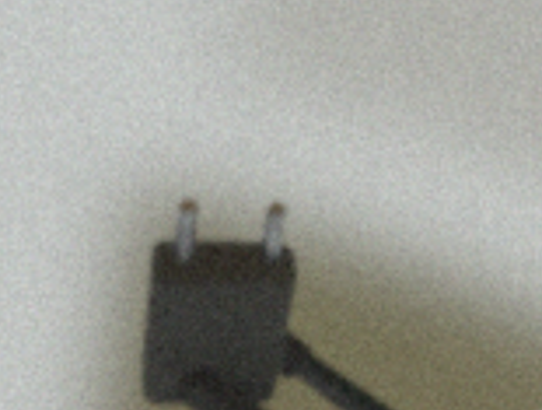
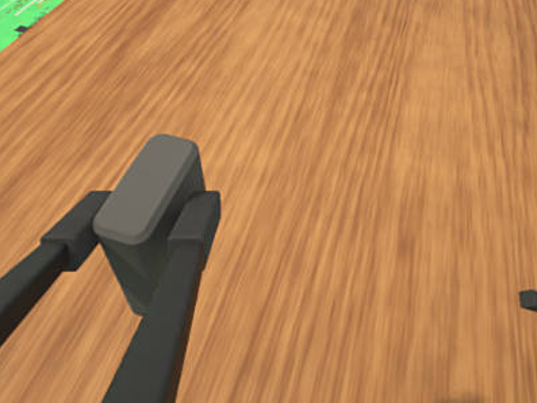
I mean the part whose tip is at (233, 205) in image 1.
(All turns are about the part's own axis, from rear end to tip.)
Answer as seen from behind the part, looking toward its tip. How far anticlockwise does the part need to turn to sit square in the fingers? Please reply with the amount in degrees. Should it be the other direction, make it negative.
+18
